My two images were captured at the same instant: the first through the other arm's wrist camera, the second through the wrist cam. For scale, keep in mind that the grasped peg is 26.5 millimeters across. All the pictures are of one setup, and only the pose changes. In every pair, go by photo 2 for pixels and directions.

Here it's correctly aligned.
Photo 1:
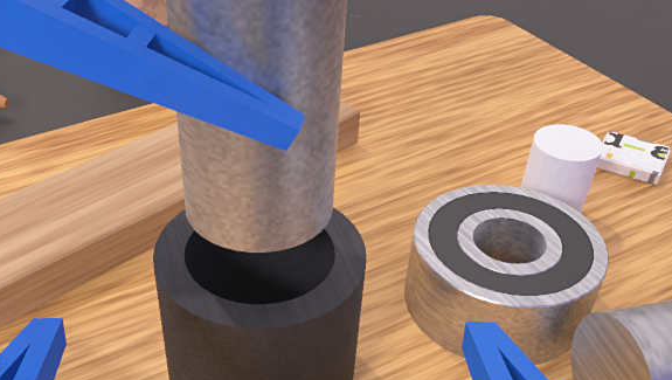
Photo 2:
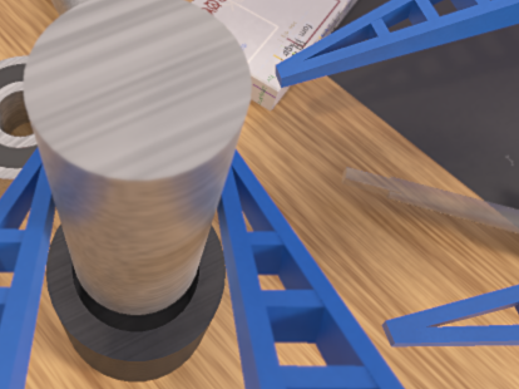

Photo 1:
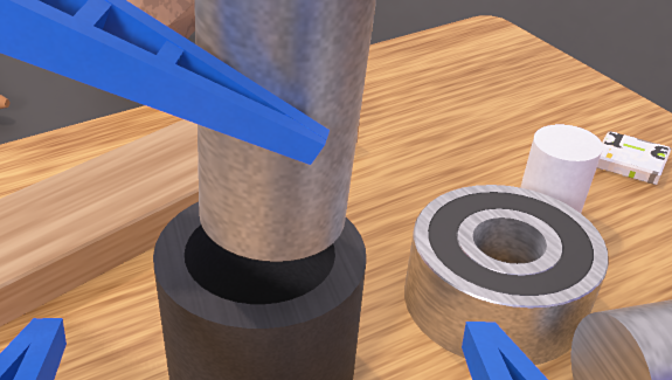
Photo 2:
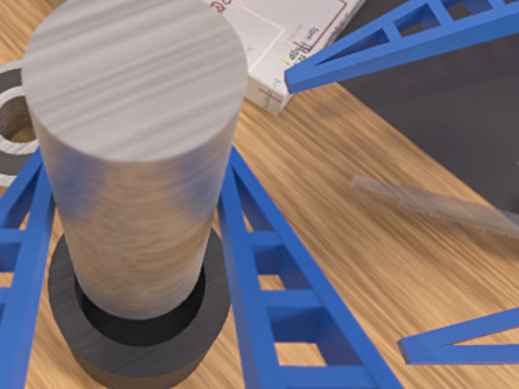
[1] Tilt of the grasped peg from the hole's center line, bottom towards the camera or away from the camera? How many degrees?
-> towards, 2.6 deg

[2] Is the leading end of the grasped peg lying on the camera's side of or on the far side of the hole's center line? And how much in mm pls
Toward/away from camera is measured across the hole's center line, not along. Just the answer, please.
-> far side, 2 mm
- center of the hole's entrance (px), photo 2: (140, 277)

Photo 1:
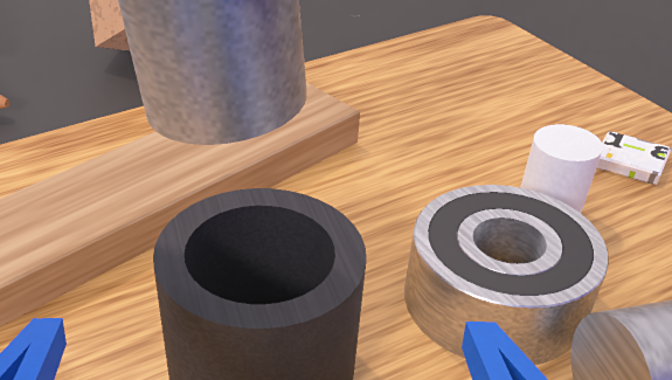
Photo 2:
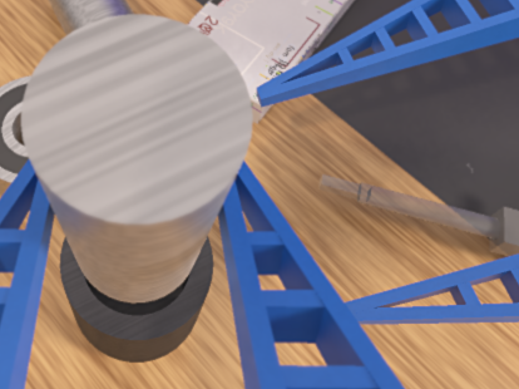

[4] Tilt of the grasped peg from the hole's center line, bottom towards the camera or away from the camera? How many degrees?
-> away, 6.5 deg

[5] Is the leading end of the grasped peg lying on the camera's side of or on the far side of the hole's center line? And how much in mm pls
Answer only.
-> camera's side, 5 mm
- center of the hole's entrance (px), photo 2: (136, 259)

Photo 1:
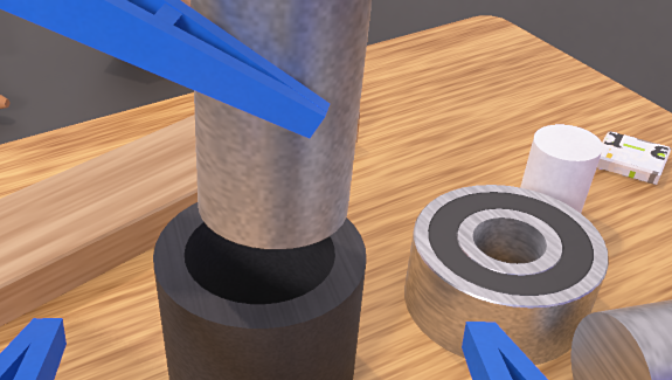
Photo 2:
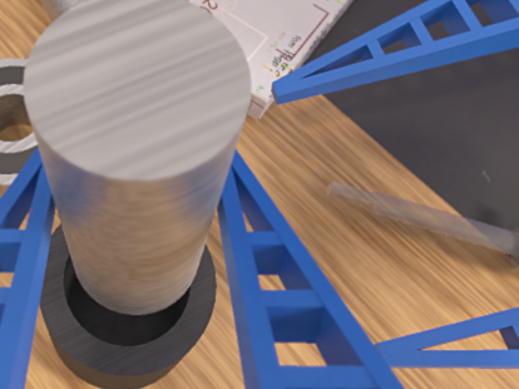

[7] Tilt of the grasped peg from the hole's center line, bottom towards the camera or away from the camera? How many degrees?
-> towards, 0.4 deg

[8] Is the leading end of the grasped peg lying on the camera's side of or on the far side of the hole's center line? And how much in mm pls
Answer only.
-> far side, 3 mm
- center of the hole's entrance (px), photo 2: (127, 278)
